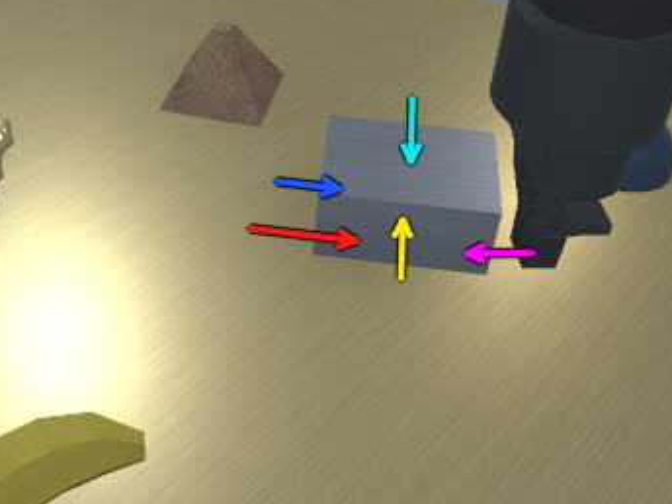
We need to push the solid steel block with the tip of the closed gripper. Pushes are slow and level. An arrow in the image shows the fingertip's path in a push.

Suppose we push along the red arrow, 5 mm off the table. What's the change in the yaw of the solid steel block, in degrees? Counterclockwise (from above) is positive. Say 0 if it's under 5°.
14
